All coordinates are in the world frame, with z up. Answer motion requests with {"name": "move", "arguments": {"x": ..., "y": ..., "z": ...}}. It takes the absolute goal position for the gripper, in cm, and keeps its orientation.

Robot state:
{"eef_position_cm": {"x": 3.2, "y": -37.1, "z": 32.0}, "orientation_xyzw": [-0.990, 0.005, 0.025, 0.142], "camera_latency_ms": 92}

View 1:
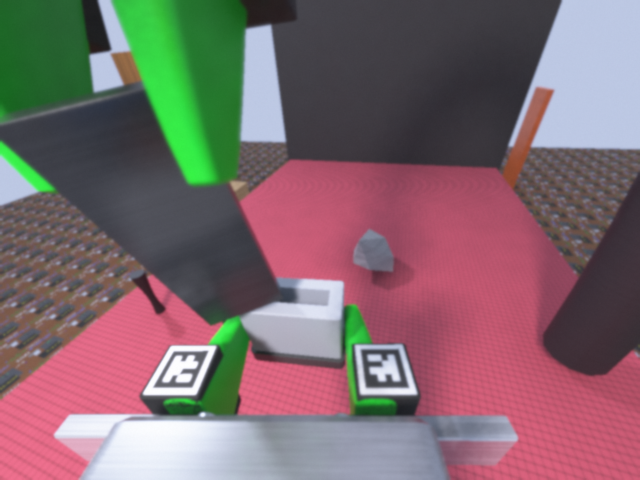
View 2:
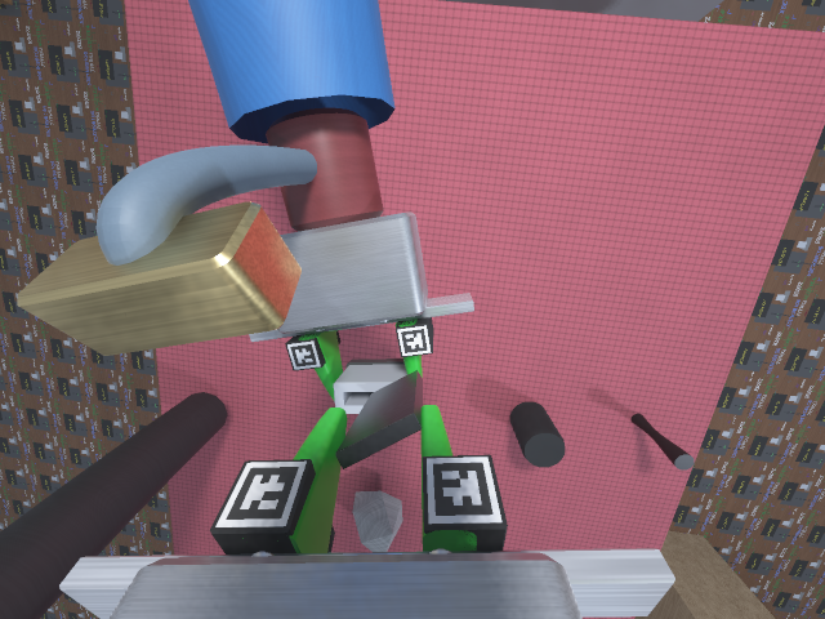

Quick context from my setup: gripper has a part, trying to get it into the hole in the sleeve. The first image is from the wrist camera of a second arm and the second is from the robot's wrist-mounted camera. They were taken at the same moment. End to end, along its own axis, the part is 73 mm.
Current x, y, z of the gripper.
{"x": 3.2, "y": -37.1, "z": 32.0}
